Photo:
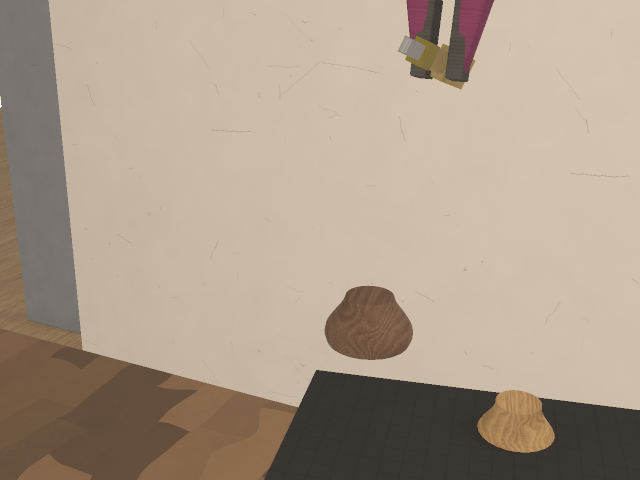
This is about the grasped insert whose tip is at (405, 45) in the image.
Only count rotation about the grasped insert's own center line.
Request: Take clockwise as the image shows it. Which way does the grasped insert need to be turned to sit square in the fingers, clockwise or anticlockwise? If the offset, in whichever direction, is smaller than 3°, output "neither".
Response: Anticlockwise
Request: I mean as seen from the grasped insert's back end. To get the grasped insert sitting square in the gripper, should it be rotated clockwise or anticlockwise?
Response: Clockwise
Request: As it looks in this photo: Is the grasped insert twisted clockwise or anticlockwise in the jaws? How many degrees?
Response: 20° clockwise
